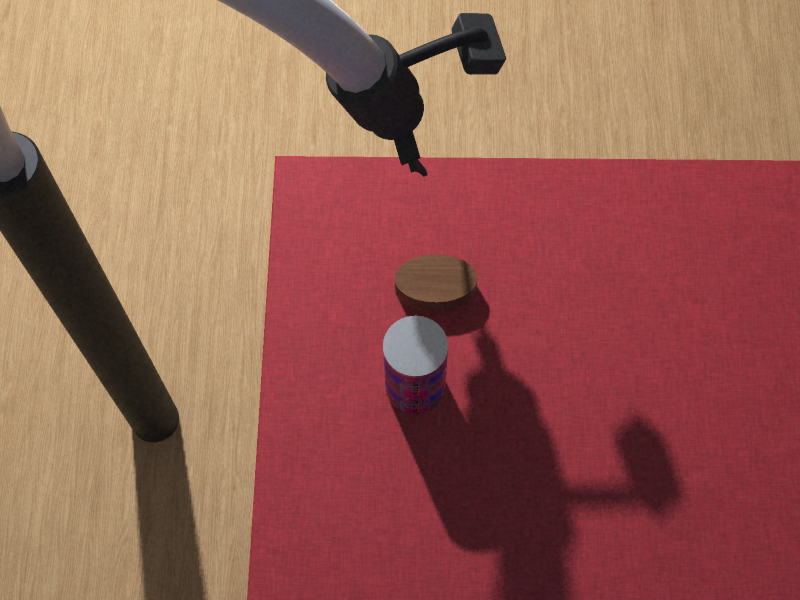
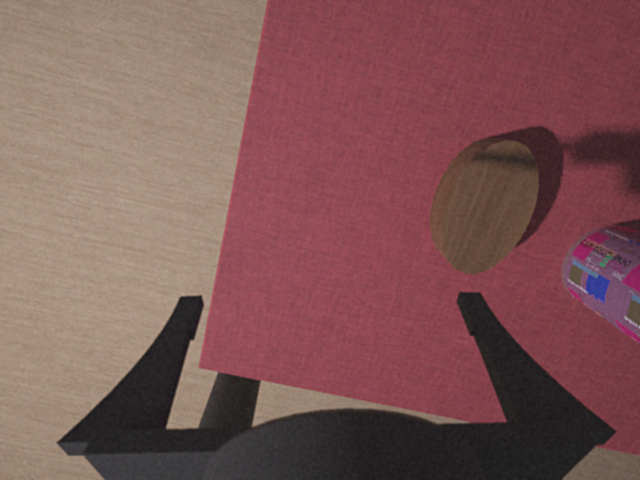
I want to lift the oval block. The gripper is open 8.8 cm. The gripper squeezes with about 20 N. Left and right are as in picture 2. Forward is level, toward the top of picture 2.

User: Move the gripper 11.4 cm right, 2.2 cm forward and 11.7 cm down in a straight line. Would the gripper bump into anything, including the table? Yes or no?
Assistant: No
